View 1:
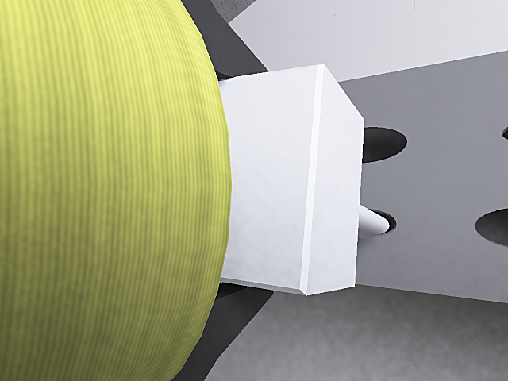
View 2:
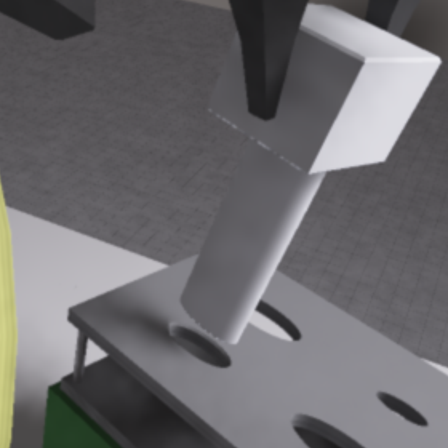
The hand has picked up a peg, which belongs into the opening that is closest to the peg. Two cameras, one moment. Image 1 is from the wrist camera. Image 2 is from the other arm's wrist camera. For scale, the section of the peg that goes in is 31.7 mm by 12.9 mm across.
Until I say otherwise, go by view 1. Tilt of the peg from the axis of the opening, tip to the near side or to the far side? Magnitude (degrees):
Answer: 7 degrees to the far side

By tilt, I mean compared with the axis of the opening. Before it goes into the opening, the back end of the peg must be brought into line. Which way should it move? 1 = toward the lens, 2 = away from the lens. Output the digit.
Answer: 2

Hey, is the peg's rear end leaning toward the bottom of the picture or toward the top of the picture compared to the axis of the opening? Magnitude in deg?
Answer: 7 degrees up

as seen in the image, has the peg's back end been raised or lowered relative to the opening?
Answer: it's been raised.

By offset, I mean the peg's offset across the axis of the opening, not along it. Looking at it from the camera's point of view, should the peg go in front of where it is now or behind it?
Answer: behind

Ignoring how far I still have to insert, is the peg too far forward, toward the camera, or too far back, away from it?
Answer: It's too far forward.

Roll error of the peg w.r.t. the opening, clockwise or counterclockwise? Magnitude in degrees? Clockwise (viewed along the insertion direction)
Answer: 1 degree clockwise

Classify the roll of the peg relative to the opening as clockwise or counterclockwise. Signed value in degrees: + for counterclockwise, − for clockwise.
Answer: -1
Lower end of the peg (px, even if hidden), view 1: (355, 223)
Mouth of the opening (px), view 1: (362, 223)
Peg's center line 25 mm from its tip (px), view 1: (340, 218)
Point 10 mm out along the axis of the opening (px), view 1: (355, 223)
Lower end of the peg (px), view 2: (206, 321)
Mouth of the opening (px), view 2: (198, 344)
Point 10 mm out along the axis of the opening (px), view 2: (203, 325)
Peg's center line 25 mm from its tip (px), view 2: (230, 272)
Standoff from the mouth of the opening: 12.8 mm
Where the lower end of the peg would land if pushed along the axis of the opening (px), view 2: (200, 345)
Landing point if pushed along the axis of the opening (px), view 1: (364, 223)
